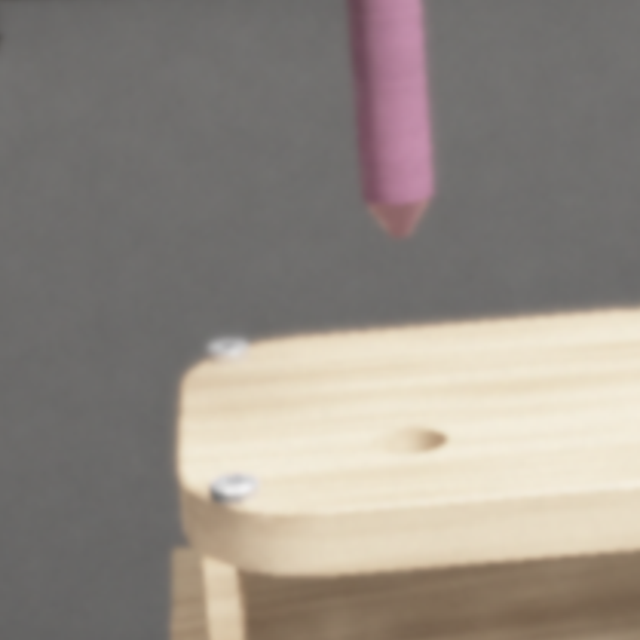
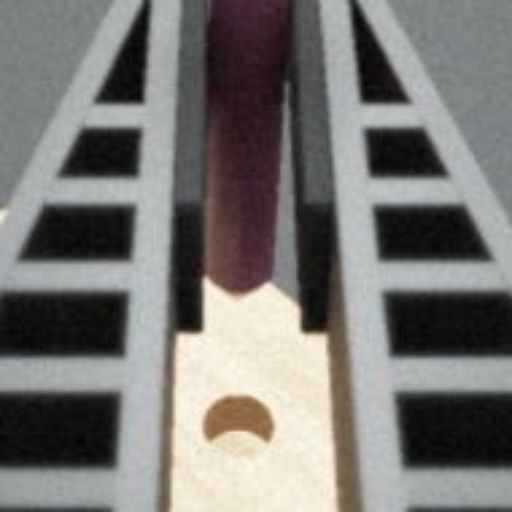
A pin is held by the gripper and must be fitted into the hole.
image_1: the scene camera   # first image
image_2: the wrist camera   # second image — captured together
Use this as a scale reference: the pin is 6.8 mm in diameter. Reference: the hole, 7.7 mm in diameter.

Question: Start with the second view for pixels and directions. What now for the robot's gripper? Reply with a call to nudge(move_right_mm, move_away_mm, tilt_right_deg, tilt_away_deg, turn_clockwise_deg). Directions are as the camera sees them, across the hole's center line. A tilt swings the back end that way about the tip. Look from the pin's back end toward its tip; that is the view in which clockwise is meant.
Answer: nudge(0.2, 0.0, -2, 0, 0)
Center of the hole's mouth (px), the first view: [410, 440]
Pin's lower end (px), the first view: [400, 235]
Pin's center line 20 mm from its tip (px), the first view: [384, 27]
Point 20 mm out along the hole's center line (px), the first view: [399, 246]
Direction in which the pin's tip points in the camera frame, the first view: [0.09, 0.92, 0.38]
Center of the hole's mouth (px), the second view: [238, 425]
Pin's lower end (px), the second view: [237, 293]
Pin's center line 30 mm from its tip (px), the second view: [247, 63]
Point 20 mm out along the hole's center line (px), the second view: [238, 301]
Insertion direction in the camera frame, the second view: [0.00, 0.82, 0.57]
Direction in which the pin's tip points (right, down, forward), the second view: [-0.03, 0.82, 0.57]
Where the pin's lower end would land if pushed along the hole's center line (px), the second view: [236, 425]
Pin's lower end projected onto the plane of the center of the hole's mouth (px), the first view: [411, 440]
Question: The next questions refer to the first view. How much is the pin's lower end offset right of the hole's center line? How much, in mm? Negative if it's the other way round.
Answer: 0.1
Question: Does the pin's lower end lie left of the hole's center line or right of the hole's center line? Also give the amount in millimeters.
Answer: Right, 0.1 mm
